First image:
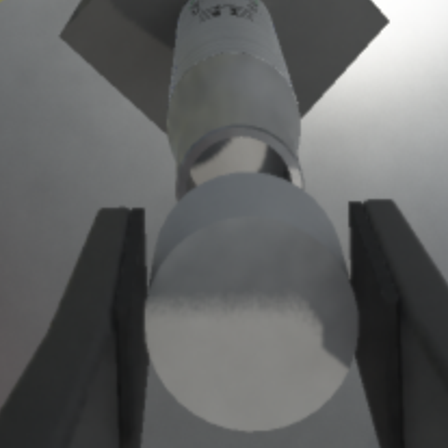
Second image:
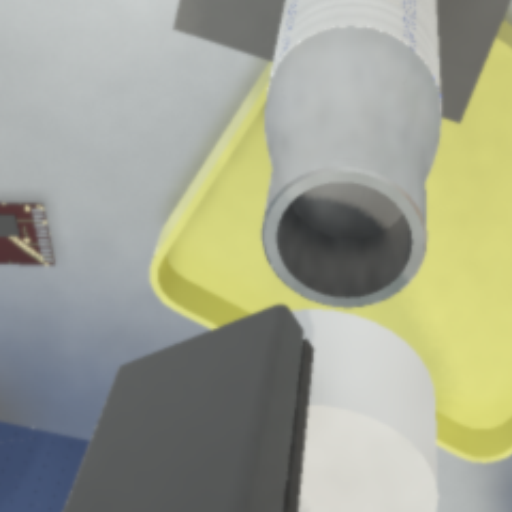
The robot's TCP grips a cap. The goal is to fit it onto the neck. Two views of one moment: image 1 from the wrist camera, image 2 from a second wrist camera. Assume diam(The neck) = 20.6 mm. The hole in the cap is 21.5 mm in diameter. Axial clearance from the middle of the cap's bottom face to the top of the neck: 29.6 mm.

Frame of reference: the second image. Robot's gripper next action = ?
Shift the cap 1 mm to the right and 1 mm nearer to the camera. Then guide it straight on.
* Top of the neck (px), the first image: (239, 189)
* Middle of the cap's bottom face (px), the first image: (248, 266)
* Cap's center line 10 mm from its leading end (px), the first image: (250, 304)
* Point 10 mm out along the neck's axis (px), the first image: (242, 216)
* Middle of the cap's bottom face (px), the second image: (318, 400)
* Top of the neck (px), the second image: (344, 242)
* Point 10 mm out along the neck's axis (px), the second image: (341, 288)
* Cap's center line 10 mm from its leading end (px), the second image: (313, 467)
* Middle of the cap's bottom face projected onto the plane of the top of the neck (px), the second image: (332, 247)
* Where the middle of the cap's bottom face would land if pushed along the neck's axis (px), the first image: (239, 179)
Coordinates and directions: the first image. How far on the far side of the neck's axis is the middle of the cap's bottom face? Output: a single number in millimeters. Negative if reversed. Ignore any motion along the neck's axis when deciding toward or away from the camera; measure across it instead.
-2
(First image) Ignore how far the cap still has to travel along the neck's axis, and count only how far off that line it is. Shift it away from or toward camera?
Away
